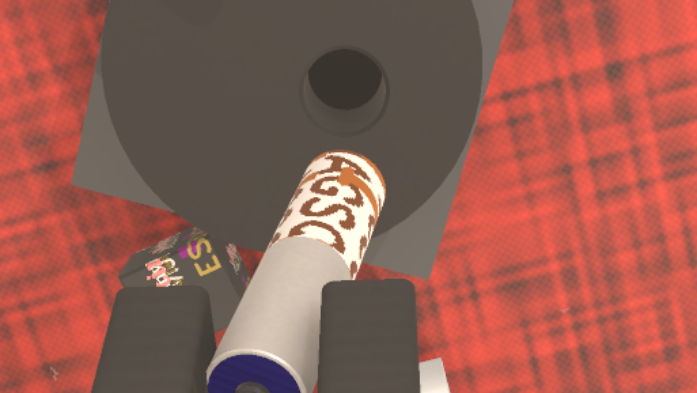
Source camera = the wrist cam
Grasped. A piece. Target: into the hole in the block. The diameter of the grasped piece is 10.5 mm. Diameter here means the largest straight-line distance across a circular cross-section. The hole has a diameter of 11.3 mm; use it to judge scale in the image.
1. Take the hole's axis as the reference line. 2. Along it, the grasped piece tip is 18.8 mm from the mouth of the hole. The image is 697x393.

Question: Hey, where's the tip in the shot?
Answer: [345, 186]
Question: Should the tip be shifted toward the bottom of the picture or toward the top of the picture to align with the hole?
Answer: up
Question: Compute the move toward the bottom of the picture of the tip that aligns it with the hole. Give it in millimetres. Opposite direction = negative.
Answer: -9.2
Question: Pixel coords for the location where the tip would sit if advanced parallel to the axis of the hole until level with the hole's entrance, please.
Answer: [345, 158]
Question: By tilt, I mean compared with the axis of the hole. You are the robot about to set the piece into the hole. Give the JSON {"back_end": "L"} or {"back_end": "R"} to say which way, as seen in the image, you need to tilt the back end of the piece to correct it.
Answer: {"back_end": "R"}
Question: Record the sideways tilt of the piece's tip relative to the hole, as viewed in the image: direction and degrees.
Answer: Right, 12°
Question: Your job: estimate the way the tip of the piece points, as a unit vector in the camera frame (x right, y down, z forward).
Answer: [0.18, -0.56, 0.81]
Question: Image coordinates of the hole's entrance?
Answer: [344, 91]
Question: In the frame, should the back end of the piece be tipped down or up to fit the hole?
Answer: up
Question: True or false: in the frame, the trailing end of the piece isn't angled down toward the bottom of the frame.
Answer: False
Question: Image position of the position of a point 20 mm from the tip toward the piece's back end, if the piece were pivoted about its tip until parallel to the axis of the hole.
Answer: [344, 223]
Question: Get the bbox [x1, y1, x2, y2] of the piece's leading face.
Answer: [306, 149, 384, 221]
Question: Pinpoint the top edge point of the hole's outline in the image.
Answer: [344, 49]
